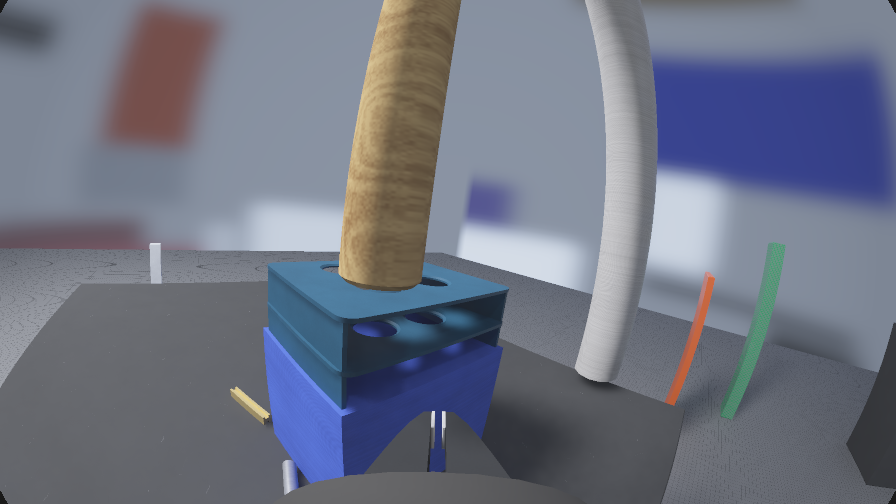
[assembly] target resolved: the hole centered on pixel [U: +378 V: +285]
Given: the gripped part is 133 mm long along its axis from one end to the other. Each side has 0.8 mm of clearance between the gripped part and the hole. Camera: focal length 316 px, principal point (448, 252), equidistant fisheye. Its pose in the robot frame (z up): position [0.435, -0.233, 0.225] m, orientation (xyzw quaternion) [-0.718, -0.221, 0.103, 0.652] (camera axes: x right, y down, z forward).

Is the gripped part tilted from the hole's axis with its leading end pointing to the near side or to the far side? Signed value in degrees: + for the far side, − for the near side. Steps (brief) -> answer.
If it were straight, the gripped part would be seen about 76° from end-on
It's seen about 76° from end-on
Its rear end leans 76 - 76 = 0°
So: 0
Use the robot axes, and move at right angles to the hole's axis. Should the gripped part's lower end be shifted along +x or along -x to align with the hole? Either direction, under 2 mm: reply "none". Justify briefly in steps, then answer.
Move right ≈ -0.1 mm, along [0.79, 0.62, 0.00]
Move to the far side ≈ 97.0 mm, along [-0.62, 0.79, 0.00]
x: -0.1 × 0.79 + 97.0 × -0.62 = -60.2 mm
So: -x
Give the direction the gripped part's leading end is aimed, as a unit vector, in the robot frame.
[0.01, 0.00, -1.00]
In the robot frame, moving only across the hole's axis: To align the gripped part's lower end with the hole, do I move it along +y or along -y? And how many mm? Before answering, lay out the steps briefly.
Move right ≈ -0.1 mm, along [0.79, 0.62, 0.00]
Move to the far side ≈ 97.0 mm, along [-0.62, 0.79, 0.00]
y: -0.1 × 0.62 + 97.0 × 0.79 = 76.6 mm
So: +y, 76.6 mm
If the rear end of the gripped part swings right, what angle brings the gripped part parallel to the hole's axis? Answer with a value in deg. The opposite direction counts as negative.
0
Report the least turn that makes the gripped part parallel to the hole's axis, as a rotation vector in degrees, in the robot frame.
[0, 0, 0]
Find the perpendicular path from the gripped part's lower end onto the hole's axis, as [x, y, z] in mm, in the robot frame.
[-59.7, 76.4, 0.0]
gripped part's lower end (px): (379, 280)
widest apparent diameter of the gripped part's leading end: 72 px
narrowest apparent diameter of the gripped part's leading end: 17 px
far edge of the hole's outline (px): (379, 279)
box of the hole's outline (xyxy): [355, 279, 402, 292]
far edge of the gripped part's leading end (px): (380, 273)
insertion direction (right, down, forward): [-0.14, 0.98, 0.13]
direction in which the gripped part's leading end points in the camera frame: [-0.13, 0.98, 0.13]
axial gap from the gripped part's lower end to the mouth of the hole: 27.5 mm
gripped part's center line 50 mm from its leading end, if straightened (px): (397, 141)
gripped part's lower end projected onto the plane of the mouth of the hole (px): (373, 349)
